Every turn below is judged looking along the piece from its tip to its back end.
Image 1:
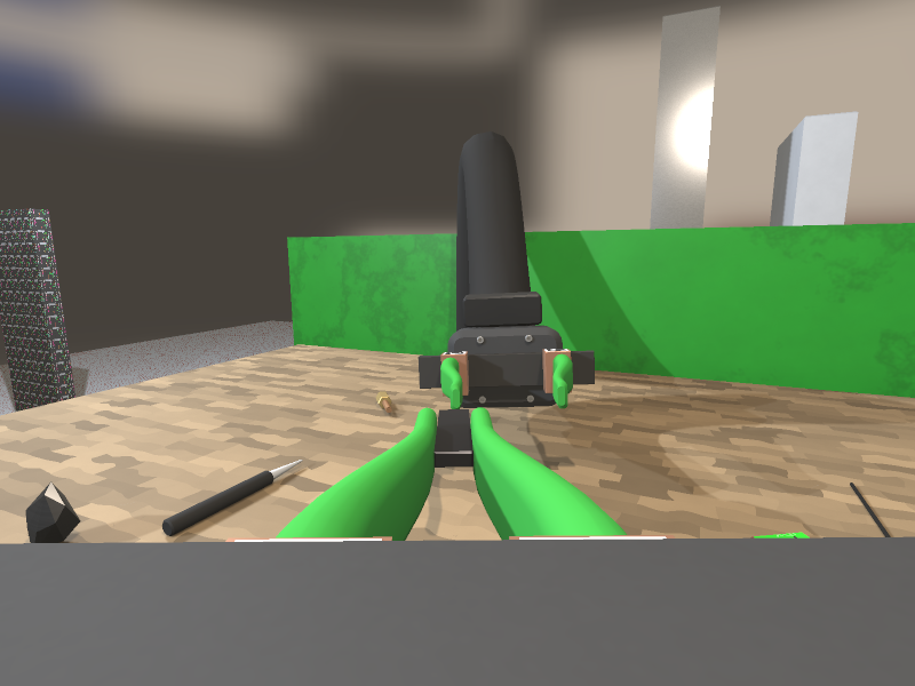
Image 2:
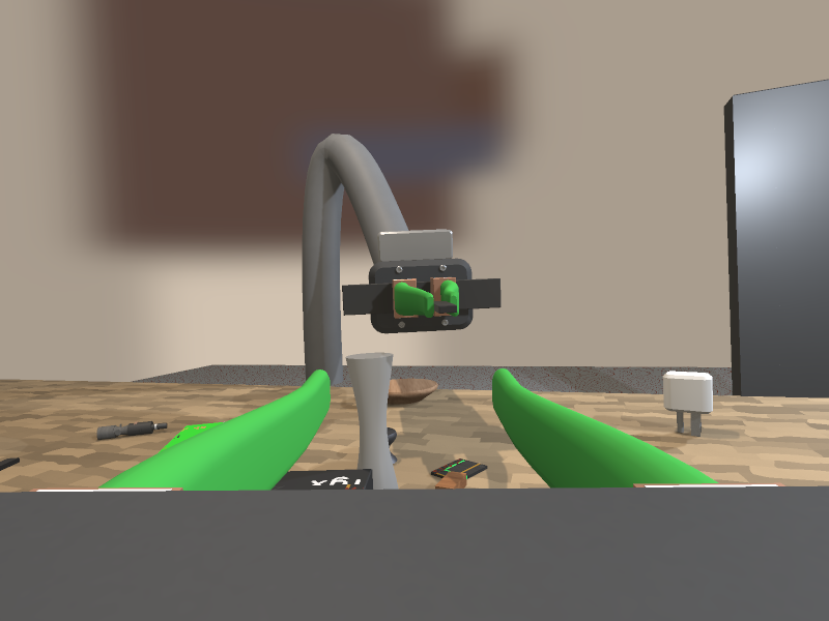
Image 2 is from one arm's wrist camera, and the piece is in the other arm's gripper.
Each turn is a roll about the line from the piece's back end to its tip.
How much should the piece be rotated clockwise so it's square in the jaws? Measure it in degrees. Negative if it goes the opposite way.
0
